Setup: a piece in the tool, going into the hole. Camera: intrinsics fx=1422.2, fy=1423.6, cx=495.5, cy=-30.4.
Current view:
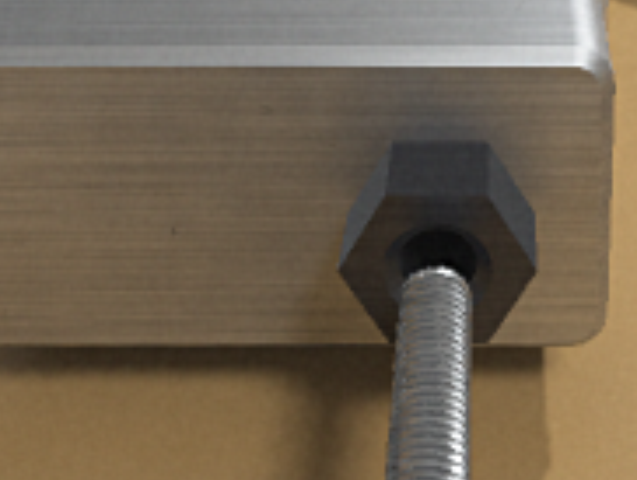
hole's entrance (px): (437,271)
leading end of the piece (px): (435,296)
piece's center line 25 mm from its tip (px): (428,451)
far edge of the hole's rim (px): (435,304)
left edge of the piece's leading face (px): (401,294)
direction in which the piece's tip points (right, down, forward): [-0.01, -0.37, 0.93]
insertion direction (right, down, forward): [0.00, -0.36, 0.93]
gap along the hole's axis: 7 mm
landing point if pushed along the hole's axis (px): (438,263)
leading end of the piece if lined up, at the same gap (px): (435,304)
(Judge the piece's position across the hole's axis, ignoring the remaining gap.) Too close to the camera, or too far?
Too close.
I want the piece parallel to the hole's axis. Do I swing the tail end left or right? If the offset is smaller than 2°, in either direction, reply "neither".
neither
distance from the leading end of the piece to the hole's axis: 1 mm
